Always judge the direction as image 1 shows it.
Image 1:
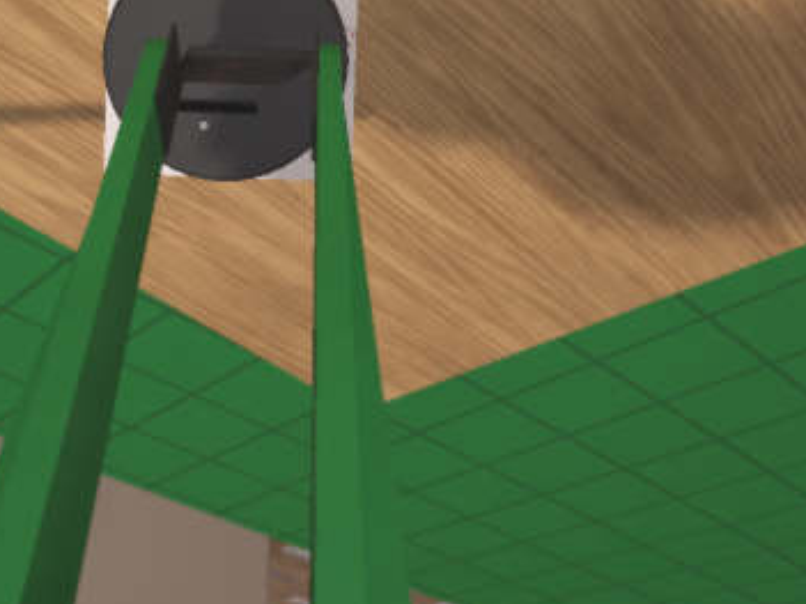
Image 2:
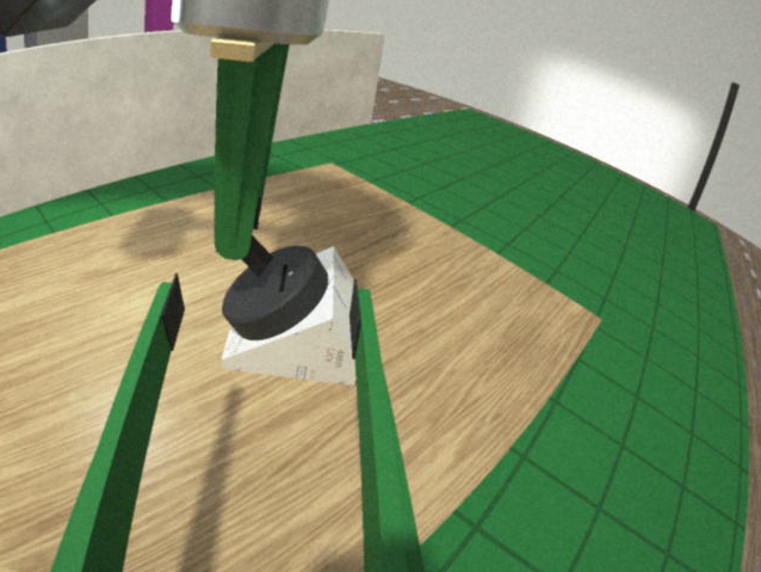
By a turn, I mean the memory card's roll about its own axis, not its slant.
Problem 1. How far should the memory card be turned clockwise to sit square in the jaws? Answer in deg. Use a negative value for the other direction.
2
